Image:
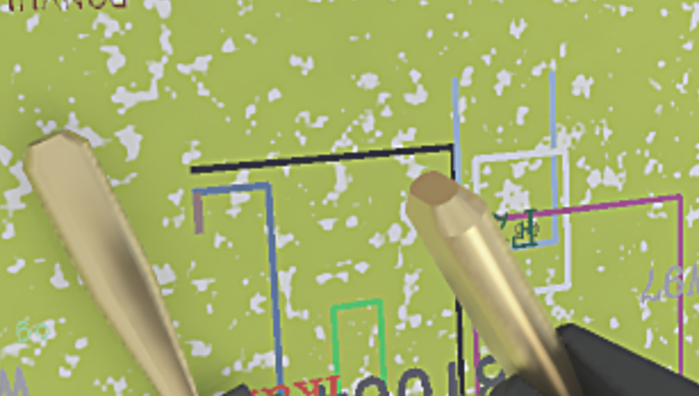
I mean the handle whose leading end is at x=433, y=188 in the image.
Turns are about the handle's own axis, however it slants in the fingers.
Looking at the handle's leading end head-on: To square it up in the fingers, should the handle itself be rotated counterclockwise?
Yes
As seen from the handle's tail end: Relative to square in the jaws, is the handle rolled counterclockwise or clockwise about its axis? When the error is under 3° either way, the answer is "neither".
Counterclockwise
